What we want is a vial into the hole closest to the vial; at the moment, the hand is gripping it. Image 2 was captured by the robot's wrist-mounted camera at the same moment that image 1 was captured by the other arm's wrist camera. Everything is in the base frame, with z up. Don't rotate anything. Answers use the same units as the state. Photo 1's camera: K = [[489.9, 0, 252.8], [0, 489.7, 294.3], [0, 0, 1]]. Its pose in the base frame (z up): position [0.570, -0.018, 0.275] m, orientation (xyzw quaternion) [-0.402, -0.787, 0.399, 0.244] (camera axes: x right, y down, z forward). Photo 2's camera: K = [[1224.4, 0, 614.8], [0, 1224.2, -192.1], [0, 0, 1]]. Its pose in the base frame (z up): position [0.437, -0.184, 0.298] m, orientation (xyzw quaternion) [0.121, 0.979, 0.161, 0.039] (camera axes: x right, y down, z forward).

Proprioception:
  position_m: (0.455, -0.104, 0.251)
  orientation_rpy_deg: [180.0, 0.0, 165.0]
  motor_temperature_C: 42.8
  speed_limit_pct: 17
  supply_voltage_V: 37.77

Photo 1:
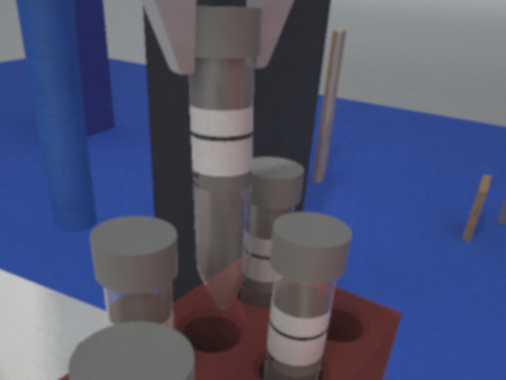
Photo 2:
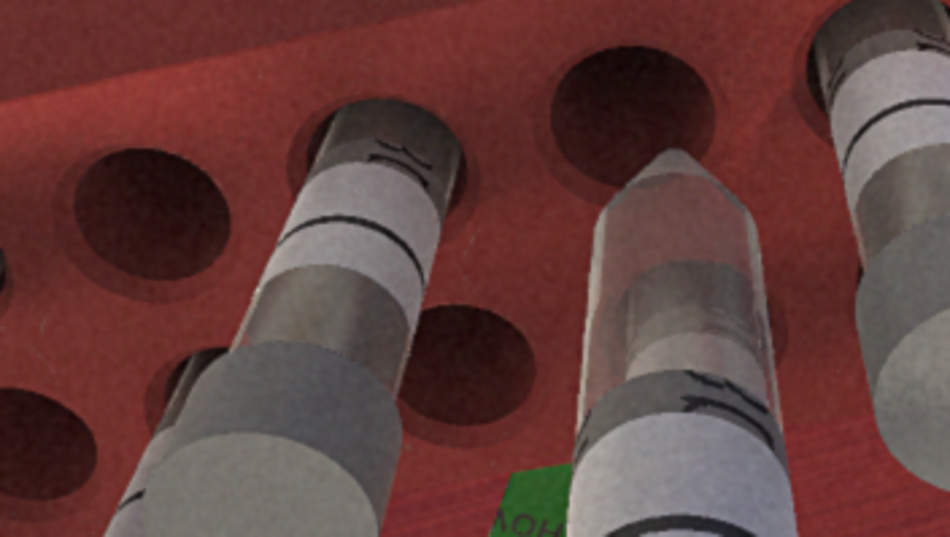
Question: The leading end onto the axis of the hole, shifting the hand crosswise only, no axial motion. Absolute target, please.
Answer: (0.460, -0.105, 0.251)

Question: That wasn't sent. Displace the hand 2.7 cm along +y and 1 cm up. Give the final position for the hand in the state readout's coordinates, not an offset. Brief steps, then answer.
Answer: Now at (0.455, -0.104, 0.251)
Move by (0.000, 0.027, 0.010)
x: 0.455 + 0.000 = 0.455
y: -0.104 + 0.027 = -0.077
z: 0.251 + 0.010 = 0.261
So: (0.455, -0.077, 0.261)

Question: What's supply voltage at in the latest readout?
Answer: 37.77 V
